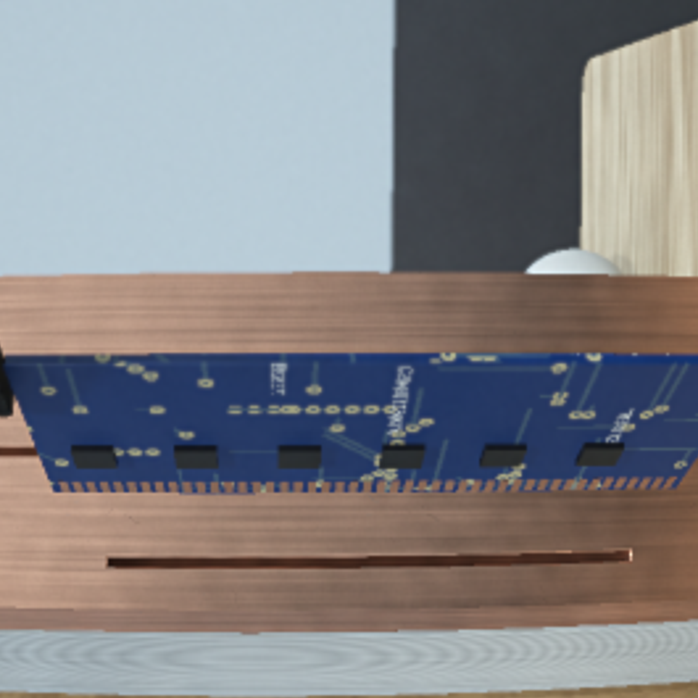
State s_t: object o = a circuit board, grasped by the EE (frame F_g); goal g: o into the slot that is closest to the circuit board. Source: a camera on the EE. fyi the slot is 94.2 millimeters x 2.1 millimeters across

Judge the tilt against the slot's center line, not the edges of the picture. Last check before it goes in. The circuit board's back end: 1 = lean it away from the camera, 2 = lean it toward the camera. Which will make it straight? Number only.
2

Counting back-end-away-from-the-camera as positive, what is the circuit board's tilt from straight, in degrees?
2 degrees

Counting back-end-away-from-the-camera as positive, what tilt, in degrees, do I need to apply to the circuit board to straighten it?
-2 degrees

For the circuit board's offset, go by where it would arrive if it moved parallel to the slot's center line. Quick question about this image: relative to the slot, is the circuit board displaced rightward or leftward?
It's displaced leftward.

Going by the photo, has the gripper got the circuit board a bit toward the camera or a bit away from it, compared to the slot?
A bit toward the camera, 2.1 mm.

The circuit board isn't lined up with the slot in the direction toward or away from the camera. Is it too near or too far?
Too near

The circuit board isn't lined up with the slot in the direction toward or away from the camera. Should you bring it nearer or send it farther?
Farther
